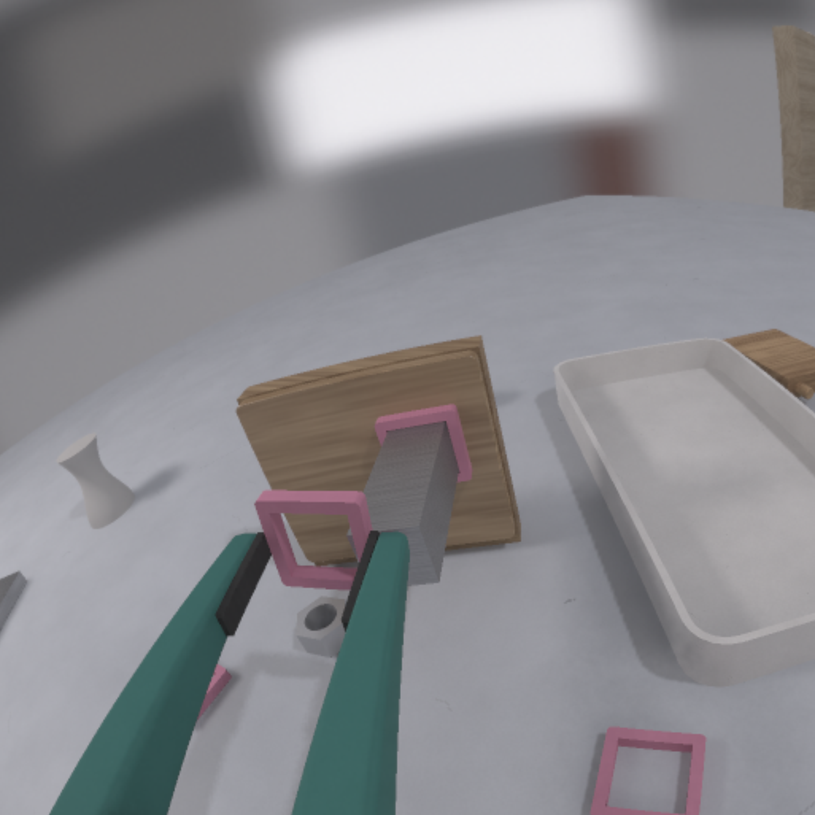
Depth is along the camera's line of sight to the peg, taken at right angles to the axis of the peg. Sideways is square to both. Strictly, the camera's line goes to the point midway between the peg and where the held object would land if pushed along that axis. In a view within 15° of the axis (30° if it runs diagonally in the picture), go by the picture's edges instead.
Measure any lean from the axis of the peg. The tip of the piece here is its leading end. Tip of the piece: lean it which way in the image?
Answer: Left
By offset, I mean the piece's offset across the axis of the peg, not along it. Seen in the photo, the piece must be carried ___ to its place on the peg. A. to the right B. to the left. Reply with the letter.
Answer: A
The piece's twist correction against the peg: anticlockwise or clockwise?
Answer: The twist correction is anticlockwise.
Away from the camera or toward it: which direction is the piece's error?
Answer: Toward the camera.
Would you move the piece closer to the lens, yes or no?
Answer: No
